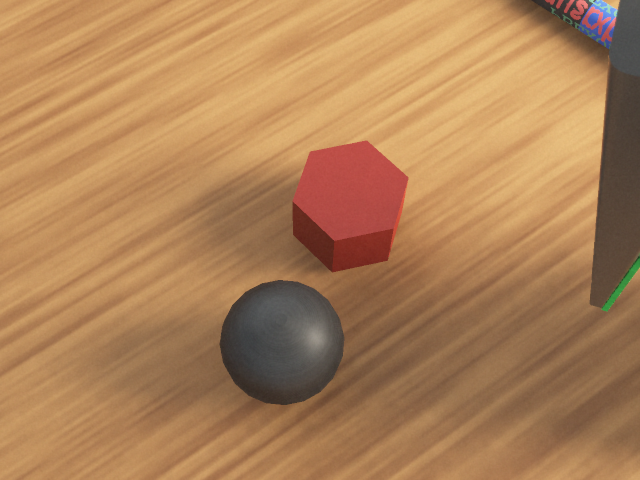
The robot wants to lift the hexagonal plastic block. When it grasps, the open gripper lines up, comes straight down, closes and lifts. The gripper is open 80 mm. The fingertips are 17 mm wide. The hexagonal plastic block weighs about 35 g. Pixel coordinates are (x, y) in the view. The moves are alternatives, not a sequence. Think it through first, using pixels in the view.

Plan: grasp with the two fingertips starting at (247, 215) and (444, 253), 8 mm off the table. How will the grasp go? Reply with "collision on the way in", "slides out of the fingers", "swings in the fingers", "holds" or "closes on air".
Way in: clear.
The fingers overlap it by 21 mm from their tips.
Width at the pads: 40 mm
Once gripped, the pads press on it head-on.
Weight: about 35 g
Center of mass: (349, 206), 9 mm horizontally from the middle of where it's gripped
The pads can hold that.
Answer: holds

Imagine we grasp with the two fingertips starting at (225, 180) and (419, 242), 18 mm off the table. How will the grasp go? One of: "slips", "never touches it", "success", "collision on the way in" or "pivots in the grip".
Way in: clear.
The fingers overlap it by 10 mm from their tips.
Width at the pads: 39 mm
Once gripped, the pads press on it head-on.
Weight: about 35 g
Center of mass: (349, 206), 8 mm horizontally from the middle of where it's gripped
The pads can hold that.
Answer: success

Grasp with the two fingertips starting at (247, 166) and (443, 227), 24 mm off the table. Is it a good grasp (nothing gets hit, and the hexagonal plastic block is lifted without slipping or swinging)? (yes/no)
Way in: clear.
The fingers overlap it by 5 mm from their tips.
Width at the pads: 39 mm
Once gripped, the pads press on it head-on.
Weight: about 35 g
Center of mass: (349, 206), 1 mm horizontally from the middle of where it's gripped
The pads can hold that.
Answer: yes
